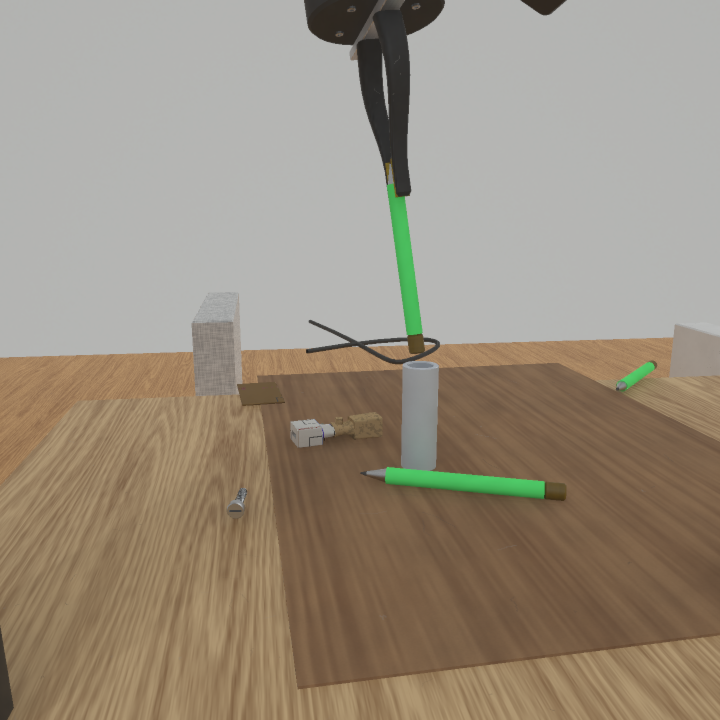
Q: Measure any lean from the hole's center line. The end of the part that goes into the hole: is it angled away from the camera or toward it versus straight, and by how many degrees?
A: Toward the camera, 6.5°
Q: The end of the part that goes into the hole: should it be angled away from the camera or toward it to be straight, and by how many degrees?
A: Away from the camera, 6.5°
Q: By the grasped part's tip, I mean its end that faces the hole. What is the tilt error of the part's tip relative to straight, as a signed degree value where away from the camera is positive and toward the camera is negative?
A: -6.5°
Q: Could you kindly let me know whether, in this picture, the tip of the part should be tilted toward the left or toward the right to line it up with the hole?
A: The tip should be tilted toward the left.
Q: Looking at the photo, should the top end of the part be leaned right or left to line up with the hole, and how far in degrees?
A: Right, 8.7°
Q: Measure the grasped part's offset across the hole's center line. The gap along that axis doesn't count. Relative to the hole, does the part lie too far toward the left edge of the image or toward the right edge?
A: It lies too far toward the left edge.
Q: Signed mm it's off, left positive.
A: 2.3 mm
